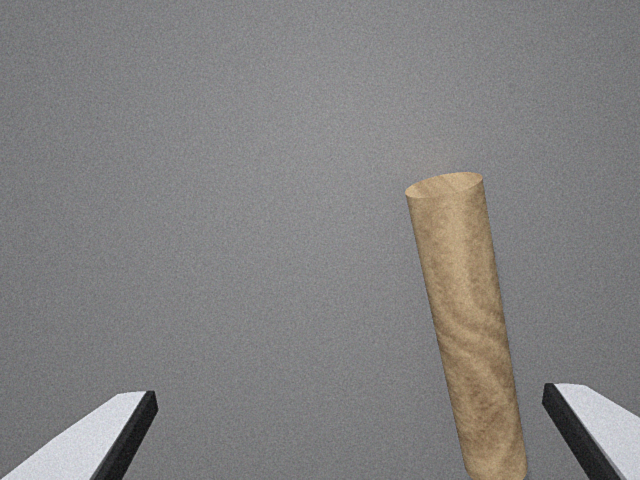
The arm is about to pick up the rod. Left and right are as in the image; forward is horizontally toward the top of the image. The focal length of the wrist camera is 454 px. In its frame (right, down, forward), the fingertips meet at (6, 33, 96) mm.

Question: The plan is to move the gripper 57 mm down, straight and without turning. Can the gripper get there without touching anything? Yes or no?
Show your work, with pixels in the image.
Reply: Path of the gripper's tip: (346, 396) to (342, 280)
Height above the table: 69 mm to 12 mm
After 47 mm, a finger hits the rod at (476, 297).
Answer: No

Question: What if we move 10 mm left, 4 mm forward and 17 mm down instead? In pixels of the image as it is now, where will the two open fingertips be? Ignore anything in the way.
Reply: (142, 339) and (472, 331)

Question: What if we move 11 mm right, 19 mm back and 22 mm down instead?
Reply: (237, 402) and (537, 397)

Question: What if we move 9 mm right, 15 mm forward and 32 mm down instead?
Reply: (228, 274) and (535, 265)

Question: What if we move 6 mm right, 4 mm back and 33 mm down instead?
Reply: (221, 335) and (509, 328)

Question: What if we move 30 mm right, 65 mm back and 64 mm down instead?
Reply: (312, 427) and (521, 424)

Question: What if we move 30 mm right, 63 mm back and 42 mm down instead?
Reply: (309, 467) and (547, 465)
